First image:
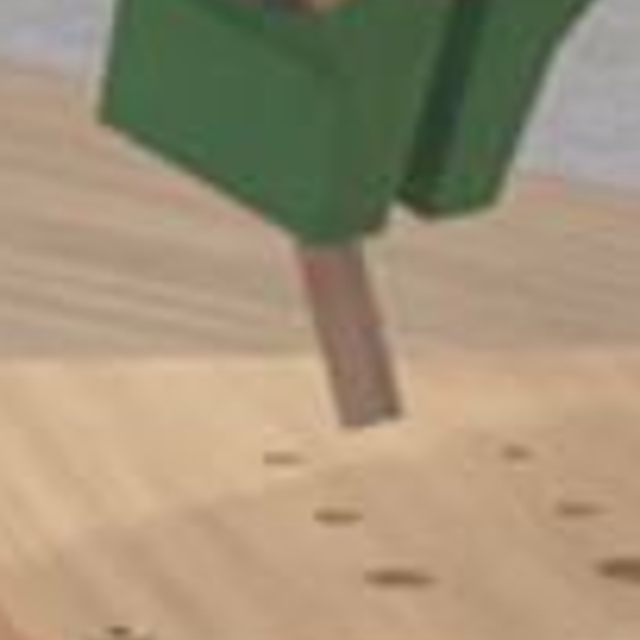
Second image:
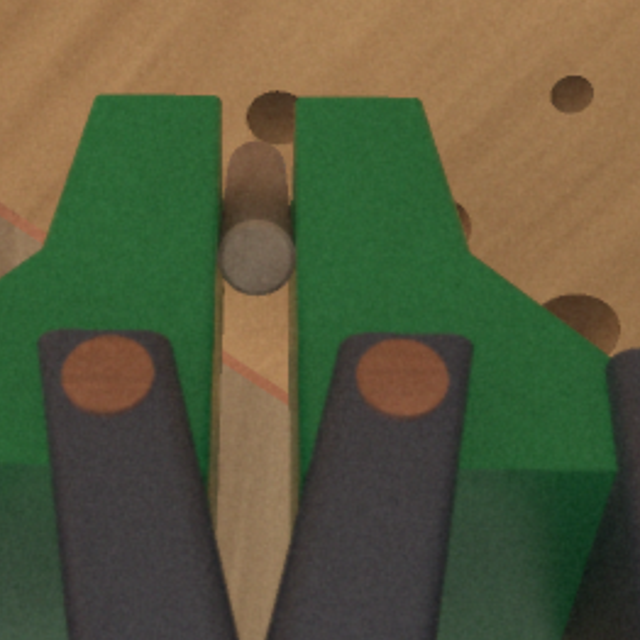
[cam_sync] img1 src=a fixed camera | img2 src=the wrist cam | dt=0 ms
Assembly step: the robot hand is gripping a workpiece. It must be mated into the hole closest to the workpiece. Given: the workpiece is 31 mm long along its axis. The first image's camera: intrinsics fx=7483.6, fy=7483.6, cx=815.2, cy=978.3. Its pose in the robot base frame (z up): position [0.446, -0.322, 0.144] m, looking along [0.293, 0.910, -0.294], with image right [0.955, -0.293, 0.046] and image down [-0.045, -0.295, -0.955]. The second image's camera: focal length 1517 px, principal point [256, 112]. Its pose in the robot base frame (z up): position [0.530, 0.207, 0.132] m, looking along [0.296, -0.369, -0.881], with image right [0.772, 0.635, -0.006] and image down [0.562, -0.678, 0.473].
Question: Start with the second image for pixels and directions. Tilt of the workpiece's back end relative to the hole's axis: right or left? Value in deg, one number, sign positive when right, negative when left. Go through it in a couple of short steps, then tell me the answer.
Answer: Leading end at [256, 168]
30 mm back along its center line: [256, 254]
If it were straight, that would be at [253, 417]
The difference has a component of 3.6 px right
At about 16.72 px/mm, that's 3.6 / 16.72 = 0.2 mm
Its back end leans asin(0.2 / 30) = 0° that way
Final answer: 0
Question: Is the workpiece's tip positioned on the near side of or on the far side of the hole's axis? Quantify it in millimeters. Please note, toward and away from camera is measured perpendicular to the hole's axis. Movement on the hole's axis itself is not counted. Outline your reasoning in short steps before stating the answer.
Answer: The second image: leading end at [256, 168], hole at [277, 118]
The first image: leading end at [374, 425], hole at [400, 578]
Let g be the gap along the axis, d the offset away from the second image's camera, and s the offset to the right in the second image
s ≈ -1.7 mm
In the second image it looks 3.9 mm out along the axis: 0.48 g + 0.88 d + 0.01 s = 3.9
In the first image it looks 10.3 mm out along the axis: 0.97 g - 0.14 d + 0.2 s = 10.3
Solving: g = 10.8 mm, d = -1.4 mm
Final answer: near side, 1.4 mm
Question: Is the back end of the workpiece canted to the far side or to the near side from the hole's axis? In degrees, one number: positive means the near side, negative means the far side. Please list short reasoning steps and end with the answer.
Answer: If it were straight, the workpiece would be seen about 30° from end-on
It's seen about 10° from end-on
Its back end leans 30 - 10 = 20° to the near side, so its leading end points to the far side
Final answer: 20
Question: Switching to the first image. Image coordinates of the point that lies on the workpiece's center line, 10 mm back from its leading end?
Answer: [336, 282]
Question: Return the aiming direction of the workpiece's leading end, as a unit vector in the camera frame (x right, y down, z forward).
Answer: [0.25, 0.96, 0.09]
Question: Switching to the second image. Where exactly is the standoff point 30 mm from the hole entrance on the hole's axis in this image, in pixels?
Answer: [280, 330]
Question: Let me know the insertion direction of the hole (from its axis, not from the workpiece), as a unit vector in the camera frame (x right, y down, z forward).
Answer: [0.01, -0.47, 0.88]
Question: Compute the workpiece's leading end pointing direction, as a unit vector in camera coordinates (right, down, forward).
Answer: [0.00, -0.13, 0.99]
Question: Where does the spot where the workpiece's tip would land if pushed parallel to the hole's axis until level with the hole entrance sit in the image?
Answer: [257, 104]
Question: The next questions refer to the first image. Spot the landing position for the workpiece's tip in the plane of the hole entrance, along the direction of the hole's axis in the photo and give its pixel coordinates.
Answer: [369, 579]
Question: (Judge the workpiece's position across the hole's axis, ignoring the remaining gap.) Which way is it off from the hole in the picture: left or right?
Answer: Left
